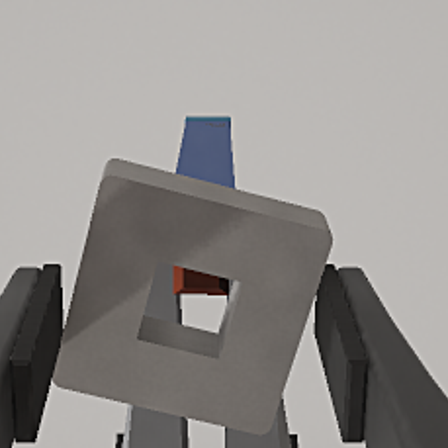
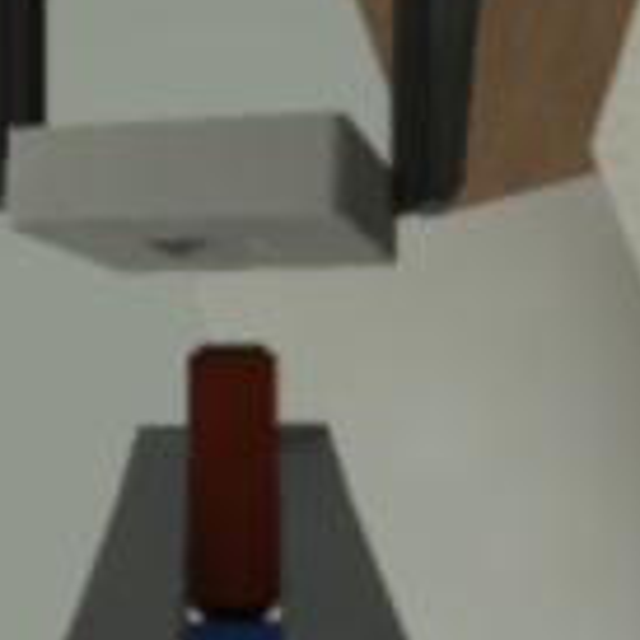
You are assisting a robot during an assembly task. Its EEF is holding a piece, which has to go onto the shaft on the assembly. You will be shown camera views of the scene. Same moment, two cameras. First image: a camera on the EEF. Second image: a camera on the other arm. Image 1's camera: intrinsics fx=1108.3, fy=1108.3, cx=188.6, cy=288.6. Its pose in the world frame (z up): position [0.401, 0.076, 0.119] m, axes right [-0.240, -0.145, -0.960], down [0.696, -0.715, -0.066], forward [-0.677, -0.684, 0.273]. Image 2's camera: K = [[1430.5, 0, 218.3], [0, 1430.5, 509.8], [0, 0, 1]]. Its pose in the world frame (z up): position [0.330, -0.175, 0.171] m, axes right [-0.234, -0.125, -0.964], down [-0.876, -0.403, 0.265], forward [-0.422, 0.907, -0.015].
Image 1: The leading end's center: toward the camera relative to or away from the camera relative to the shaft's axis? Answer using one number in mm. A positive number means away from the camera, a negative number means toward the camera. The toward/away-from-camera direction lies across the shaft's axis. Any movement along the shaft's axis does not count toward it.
-0.2
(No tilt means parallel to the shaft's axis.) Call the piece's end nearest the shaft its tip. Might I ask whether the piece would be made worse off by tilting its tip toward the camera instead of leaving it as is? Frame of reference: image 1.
Yes
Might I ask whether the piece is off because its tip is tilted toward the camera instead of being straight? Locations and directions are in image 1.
Yes
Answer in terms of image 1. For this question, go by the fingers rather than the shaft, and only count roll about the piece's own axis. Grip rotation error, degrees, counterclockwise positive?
-15°
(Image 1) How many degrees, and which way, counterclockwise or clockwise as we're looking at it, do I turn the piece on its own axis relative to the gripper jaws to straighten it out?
15 degrees counterclockwise
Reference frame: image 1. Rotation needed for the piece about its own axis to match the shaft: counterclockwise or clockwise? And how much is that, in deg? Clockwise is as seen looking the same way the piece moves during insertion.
15 degrees counterclockwise
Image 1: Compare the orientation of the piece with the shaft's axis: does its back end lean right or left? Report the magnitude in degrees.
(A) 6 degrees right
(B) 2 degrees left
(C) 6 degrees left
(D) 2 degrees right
D
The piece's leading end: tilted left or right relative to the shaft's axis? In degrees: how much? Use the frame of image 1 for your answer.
2 degrees left
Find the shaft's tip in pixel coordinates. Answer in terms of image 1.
[201, 270]
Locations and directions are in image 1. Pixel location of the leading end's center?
[189, 287]
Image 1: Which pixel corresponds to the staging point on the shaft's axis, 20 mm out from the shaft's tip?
[199, 309]
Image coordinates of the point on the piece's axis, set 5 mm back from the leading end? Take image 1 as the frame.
[189, 300]
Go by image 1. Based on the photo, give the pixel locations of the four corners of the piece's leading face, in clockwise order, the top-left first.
[107, 155], [328, 212], [264, 407], [57, 358]
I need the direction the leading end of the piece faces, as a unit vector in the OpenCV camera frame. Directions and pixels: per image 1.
[0.00, -0.37, 0.93]
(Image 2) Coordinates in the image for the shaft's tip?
[232, 348]
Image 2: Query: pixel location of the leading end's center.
[215, 248]
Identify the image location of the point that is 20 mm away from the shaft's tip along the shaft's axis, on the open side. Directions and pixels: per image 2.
[230, 151]
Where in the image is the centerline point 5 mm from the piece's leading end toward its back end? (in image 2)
[216, 198]
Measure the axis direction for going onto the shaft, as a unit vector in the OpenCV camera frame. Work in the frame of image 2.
[0.01, 1.00, -0.06]
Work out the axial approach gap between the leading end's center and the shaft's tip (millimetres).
10.2
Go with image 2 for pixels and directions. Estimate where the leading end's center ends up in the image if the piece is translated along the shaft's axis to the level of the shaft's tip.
[216, 348]
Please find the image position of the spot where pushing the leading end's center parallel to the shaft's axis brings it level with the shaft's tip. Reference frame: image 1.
[190, 268]
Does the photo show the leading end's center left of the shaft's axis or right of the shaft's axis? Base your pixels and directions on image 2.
left
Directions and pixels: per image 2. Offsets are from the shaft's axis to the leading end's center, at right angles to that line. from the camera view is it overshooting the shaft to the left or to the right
to the left
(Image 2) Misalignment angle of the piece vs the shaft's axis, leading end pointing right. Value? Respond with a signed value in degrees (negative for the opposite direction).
-1
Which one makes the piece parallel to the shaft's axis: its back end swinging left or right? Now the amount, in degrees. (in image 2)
1 degree left
